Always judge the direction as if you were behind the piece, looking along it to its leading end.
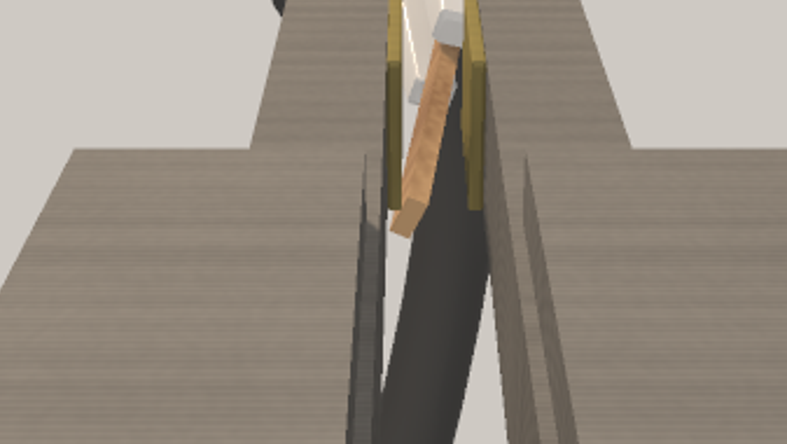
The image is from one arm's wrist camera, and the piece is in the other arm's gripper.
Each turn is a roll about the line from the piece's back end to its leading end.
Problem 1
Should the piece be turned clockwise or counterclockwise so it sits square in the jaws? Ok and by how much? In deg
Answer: Clockwise, 5°

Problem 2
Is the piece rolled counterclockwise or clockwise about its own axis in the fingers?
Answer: Counterclockwise
